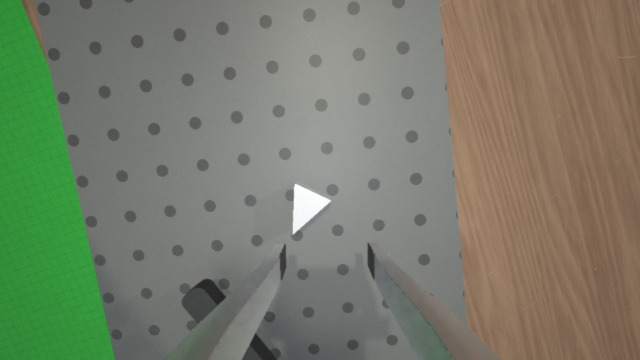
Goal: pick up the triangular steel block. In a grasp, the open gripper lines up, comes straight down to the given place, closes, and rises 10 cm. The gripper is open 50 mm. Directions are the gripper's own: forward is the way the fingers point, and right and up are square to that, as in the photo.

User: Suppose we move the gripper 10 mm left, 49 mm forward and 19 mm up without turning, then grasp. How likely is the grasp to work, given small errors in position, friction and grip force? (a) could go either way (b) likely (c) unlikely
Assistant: b

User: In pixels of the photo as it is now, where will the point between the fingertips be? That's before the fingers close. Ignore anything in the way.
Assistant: (313, 207)

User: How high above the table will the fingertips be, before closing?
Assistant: 15 mm
